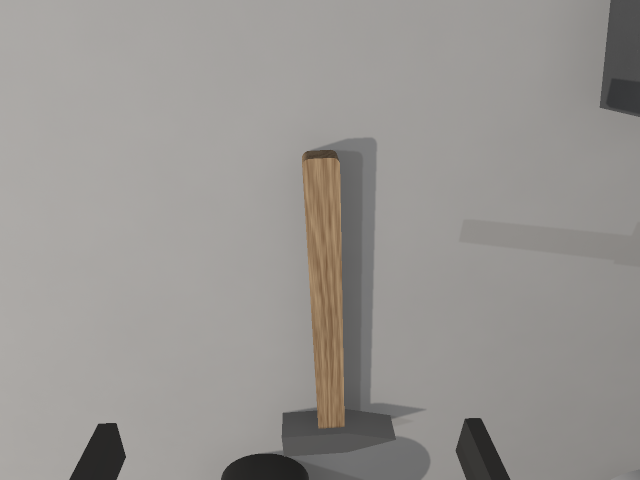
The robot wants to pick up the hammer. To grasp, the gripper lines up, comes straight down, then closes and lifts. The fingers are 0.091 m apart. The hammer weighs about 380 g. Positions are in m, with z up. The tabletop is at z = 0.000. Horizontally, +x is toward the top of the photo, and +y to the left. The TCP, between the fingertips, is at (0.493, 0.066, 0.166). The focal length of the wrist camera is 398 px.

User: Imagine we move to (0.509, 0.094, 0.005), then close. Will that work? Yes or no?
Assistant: No
